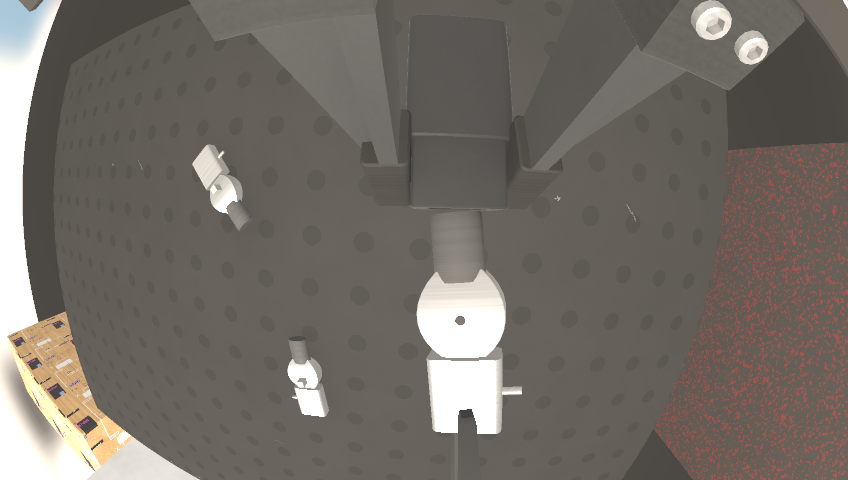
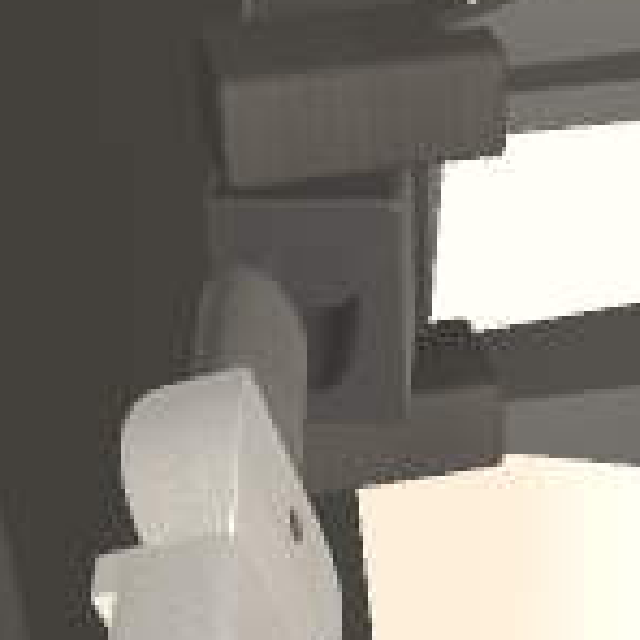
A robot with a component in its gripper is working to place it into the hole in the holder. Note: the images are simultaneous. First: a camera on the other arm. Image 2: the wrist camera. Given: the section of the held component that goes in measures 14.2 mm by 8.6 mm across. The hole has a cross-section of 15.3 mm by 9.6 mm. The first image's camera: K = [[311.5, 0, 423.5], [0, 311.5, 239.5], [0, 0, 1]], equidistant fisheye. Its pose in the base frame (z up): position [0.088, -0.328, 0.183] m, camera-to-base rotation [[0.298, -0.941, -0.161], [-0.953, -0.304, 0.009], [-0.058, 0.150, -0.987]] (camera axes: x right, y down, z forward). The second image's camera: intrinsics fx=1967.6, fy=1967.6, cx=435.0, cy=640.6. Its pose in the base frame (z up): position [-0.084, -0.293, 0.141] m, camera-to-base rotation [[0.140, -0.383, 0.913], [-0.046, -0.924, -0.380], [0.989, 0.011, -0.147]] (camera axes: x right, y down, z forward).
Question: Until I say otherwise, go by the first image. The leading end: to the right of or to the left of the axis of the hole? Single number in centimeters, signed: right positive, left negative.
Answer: -0.01
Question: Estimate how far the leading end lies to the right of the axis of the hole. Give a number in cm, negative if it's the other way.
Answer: -0.01
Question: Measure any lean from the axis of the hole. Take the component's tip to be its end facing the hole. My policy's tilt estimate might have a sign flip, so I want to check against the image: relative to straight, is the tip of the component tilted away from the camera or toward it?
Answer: The tip is tilted away from the camera.
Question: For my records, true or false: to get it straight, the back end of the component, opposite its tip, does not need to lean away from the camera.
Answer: False
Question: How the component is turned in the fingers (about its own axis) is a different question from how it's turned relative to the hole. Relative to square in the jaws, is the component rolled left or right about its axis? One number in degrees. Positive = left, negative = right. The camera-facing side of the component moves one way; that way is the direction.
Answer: 16
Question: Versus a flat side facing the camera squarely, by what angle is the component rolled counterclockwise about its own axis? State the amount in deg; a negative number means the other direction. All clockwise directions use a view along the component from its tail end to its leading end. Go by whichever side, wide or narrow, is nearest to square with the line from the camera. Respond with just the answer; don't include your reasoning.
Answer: 9
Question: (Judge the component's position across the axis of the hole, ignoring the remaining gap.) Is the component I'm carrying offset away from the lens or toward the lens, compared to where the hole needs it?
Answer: It's offset away from the lens.
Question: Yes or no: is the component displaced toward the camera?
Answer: No
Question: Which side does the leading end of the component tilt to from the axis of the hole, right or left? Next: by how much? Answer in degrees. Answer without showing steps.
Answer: left, 6°
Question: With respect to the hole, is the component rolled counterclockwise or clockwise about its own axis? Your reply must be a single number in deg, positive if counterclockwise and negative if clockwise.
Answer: 16
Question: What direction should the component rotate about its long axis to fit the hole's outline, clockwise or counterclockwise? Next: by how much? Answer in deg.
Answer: clockwise, 16°
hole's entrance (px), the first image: (456, 208)
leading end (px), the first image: (455, 212)
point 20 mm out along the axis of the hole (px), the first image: (454, 286)
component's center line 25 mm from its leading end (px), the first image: (462, 303)
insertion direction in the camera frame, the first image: [0.02, -1.00, -0.07]
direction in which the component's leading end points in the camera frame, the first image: [-0.08, -1.00, -0.02]
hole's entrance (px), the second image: (308, 318)
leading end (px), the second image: (254, 327)
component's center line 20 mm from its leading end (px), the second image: (242, 471)
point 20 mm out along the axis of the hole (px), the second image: (286, 442)
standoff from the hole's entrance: 0.09 cm
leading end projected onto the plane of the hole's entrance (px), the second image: (255, 322)
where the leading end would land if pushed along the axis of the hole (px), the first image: (455, 209)
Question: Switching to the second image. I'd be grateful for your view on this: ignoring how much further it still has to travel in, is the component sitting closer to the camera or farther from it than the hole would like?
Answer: farther
